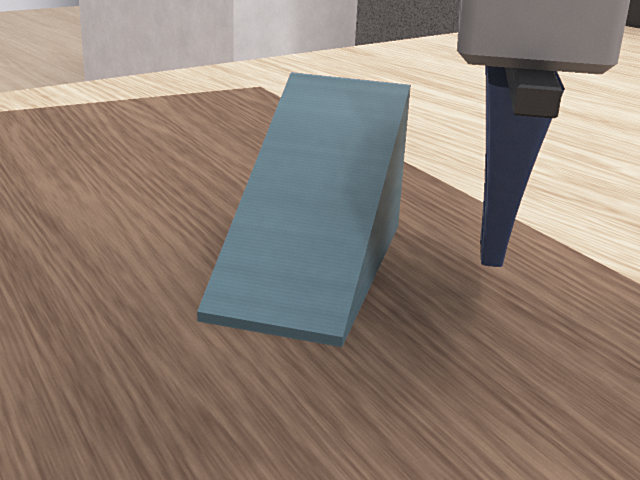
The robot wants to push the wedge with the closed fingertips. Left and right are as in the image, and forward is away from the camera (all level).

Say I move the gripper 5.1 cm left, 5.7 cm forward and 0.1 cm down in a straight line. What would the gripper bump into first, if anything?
The wedge
